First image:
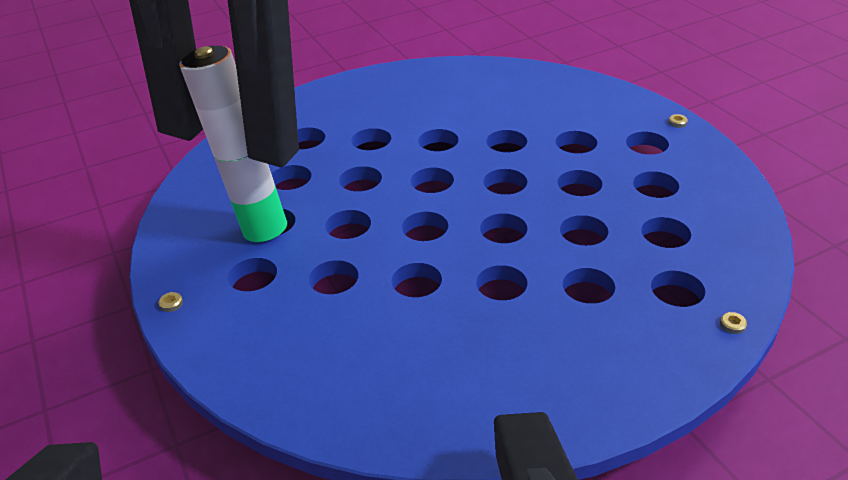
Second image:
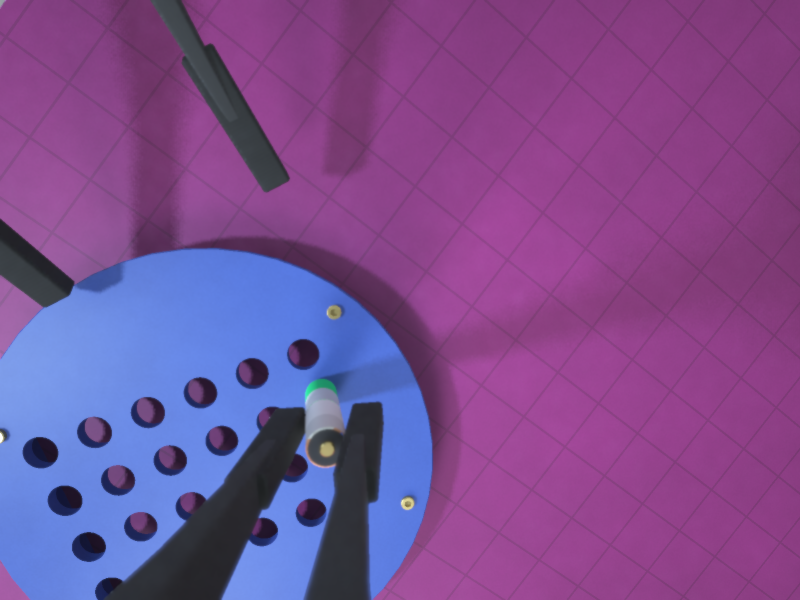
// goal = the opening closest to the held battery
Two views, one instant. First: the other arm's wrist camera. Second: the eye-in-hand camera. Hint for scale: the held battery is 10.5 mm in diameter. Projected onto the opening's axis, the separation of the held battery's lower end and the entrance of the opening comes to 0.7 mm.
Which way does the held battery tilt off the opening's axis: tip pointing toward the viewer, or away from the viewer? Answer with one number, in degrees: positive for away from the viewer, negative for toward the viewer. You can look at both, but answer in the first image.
-4

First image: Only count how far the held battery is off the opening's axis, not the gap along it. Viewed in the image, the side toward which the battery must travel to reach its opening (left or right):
Right

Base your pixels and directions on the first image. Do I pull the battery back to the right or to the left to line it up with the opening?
right

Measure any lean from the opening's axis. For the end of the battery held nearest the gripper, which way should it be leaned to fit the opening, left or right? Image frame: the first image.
right

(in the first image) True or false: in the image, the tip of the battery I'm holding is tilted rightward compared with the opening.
True

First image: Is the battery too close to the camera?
Yes.

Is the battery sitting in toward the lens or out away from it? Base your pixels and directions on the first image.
in
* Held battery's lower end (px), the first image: (265, 229)
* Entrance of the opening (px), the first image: (272, 222)
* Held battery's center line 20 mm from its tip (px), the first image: (240, 157)
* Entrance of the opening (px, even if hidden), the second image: (322, 402)
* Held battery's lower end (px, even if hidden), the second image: (321, 393)
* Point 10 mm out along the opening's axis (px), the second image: (320, 413)
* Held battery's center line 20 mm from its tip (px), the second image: (323, 413)
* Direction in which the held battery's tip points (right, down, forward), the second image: [-0.21, -0.10, 0.97]
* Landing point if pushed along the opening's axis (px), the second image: (321, 392)
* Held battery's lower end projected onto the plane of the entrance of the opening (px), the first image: (265, 231)

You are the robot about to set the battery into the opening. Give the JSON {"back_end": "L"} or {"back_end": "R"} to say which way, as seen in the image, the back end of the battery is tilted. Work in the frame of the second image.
{"back_end": "R"}

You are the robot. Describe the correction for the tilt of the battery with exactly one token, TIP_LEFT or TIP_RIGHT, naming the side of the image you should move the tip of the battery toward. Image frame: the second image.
TIP_RIGHT

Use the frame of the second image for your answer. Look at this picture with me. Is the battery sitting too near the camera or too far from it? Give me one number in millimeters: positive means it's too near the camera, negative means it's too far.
+3.3 mm

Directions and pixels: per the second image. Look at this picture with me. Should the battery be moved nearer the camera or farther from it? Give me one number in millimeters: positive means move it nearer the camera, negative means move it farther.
-3.3 mm

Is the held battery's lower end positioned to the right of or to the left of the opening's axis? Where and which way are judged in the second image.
Left

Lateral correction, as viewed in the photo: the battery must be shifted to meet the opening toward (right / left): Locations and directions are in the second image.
Right
